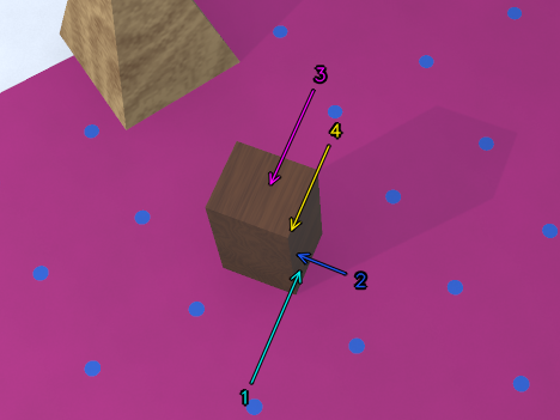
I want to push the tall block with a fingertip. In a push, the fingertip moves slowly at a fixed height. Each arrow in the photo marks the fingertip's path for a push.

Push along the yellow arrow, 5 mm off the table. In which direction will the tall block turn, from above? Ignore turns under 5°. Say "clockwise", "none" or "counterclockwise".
clockwise
